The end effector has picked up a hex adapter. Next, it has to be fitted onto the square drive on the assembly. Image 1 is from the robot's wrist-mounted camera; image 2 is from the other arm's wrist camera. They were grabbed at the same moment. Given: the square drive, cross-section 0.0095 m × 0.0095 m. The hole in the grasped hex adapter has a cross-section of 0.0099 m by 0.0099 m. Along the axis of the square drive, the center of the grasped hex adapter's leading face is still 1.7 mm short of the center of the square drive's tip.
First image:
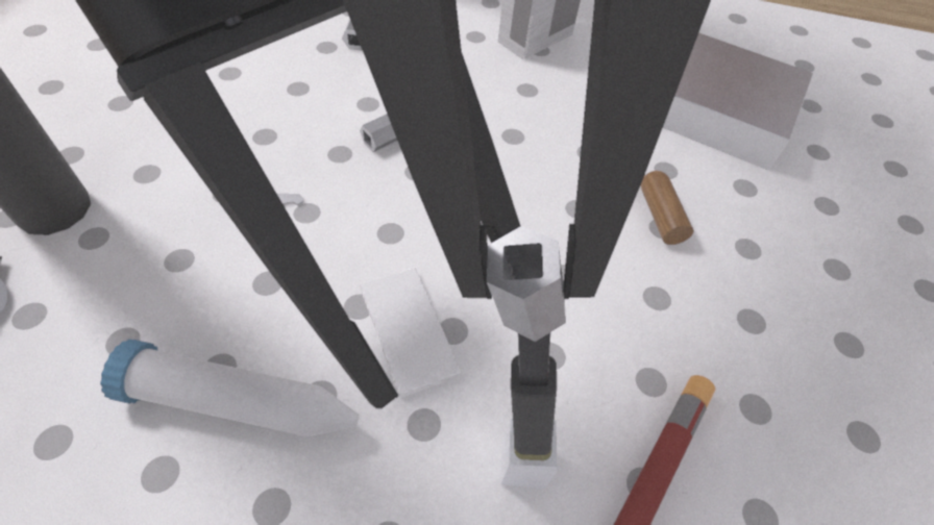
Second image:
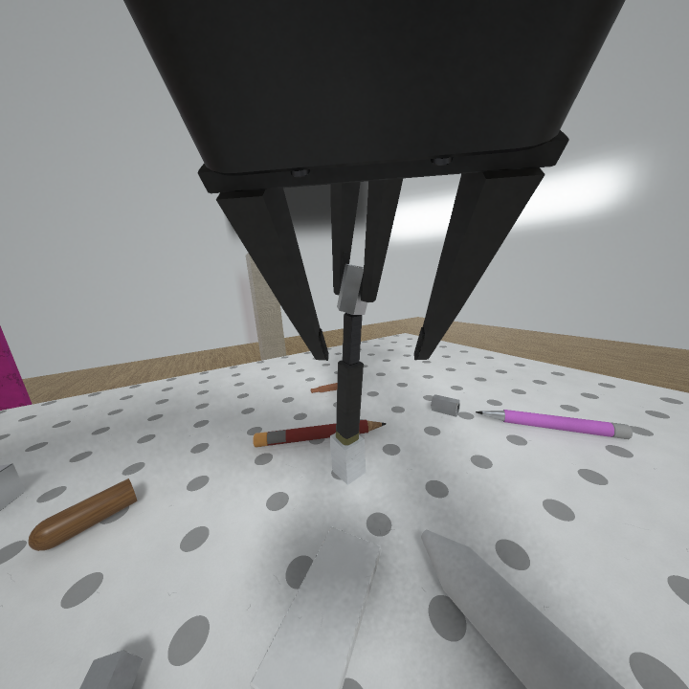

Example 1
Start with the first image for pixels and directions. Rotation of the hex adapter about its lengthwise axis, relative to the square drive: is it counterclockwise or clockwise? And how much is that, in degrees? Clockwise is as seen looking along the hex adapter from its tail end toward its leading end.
counterclockwise, 1 degree
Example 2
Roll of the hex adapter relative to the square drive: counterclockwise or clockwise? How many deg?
counterclockwise, 1 degree
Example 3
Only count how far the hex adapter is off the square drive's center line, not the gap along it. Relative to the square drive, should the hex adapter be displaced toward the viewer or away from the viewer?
Toward the viewer
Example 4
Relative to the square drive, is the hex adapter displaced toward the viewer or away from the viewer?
Away from the viewer
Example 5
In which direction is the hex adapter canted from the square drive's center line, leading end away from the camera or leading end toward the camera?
away
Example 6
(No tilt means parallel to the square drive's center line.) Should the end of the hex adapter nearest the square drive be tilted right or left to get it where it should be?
left
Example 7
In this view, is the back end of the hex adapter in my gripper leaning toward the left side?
Yes
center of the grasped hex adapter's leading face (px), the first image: [534, 308]
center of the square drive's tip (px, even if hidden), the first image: [534, 318]
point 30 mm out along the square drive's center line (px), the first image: [534, 257]
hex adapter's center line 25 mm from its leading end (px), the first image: [524, 269]
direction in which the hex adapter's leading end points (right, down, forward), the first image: [0.20, 0.47, 0.86]
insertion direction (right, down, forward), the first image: [0.09, 0.59, 0.80]
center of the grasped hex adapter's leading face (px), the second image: [350, 310]
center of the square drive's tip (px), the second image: [353, 313]
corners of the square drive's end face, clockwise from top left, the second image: [345, 312], [353, 311], [361, 313], [352, 314]
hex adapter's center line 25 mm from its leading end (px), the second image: [358, 273]
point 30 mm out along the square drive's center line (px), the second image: [355, 267]
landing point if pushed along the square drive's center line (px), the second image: [350, 313]
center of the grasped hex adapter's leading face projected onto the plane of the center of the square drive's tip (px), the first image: [534, 311]
